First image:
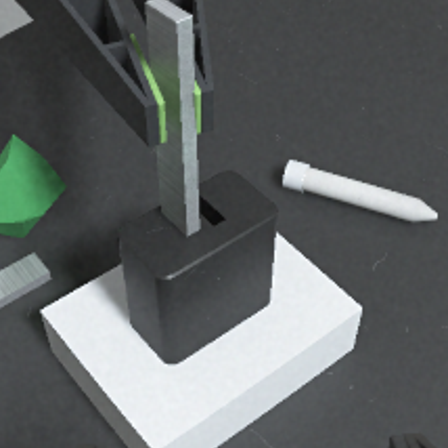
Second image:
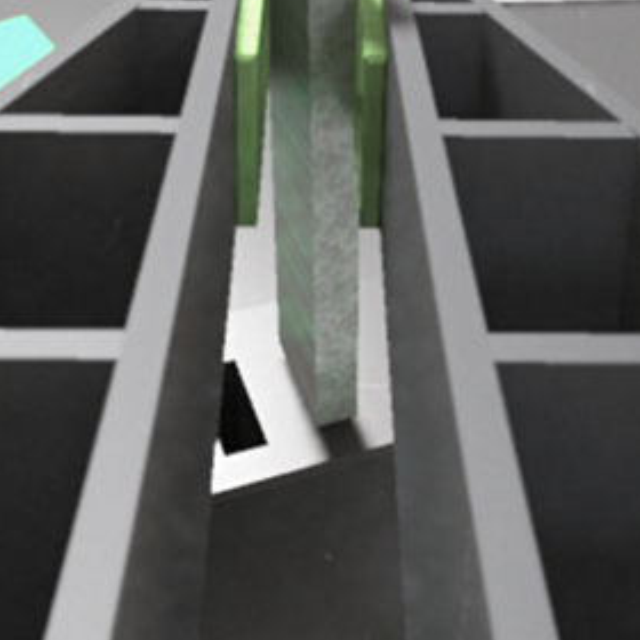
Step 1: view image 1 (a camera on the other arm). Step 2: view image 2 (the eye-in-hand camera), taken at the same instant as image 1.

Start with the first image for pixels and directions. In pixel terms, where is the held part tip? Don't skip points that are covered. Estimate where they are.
[180, 221]
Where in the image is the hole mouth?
[206, 210]
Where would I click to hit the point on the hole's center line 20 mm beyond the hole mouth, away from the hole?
[206, 170]
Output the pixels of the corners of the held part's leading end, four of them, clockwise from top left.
[161, 212], [173, 205], [199, 229], [187, 236]
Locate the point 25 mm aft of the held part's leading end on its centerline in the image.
[177, 169]
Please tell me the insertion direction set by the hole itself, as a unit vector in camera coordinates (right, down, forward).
[-0.01, 0.67, 0.74]
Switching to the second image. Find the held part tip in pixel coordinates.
[317, 378]
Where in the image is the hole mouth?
[229, 405]
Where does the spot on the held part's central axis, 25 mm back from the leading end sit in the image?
[314, 227]
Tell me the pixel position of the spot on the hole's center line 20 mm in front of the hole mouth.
[221, 285]
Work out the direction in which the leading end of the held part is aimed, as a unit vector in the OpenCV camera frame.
[0.00, 0.87, 0.50]
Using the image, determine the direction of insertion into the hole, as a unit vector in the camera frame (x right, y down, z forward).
[0.01, 0.88, 0.48]
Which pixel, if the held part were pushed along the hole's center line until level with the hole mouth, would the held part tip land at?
[317, 386]
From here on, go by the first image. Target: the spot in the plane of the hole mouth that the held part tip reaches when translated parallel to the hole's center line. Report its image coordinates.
[180, 223]
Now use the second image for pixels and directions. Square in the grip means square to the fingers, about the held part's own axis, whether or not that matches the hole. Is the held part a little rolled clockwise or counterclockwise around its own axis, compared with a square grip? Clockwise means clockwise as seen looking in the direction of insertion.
counterclockwise
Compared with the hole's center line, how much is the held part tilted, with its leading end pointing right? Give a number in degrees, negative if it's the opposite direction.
0
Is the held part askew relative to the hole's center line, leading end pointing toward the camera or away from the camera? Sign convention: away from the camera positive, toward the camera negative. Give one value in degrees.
1
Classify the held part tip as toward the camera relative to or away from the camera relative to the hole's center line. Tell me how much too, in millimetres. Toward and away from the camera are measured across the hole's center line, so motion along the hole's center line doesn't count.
away, 2.5 mm
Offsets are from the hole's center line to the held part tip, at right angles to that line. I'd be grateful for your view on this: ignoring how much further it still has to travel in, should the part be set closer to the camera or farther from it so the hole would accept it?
closer
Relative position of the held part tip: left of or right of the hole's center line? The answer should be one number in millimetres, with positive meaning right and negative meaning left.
11.3
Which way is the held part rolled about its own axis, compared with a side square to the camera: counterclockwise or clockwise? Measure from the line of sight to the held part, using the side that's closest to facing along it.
counterclockwise
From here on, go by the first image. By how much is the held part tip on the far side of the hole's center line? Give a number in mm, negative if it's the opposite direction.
-6.4
